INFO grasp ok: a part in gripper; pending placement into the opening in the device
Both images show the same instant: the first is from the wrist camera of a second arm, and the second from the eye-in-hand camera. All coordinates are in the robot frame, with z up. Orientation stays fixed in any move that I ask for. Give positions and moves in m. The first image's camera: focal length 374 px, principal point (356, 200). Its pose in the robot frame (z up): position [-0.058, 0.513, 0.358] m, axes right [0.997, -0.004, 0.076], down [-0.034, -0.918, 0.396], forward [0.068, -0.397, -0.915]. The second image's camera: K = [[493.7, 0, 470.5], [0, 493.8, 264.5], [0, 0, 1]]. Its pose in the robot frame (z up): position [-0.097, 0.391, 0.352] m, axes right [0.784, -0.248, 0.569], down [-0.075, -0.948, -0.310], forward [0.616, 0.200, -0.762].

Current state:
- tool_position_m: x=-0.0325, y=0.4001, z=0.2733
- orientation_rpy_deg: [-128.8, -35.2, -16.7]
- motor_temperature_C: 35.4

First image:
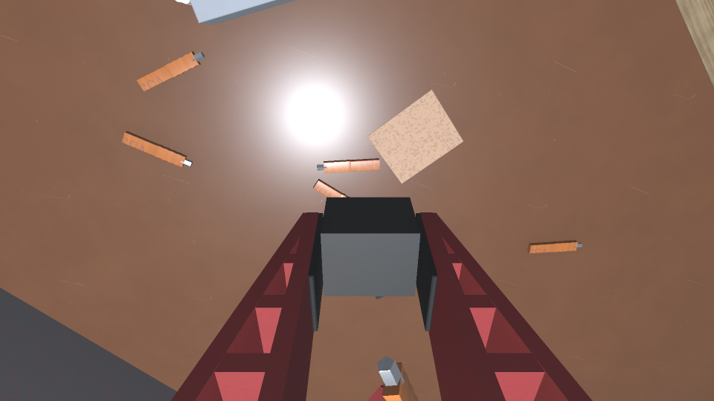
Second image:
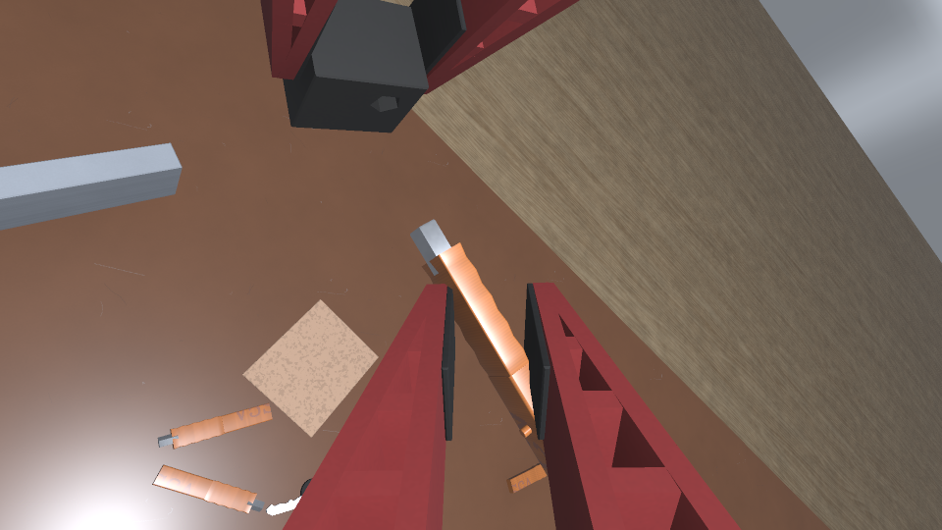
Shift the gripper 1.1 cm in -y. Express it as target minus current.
x=0.0000, y=-0.0110, z=0.0000
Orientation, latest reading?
[-128.8, -35.2, -16.7]
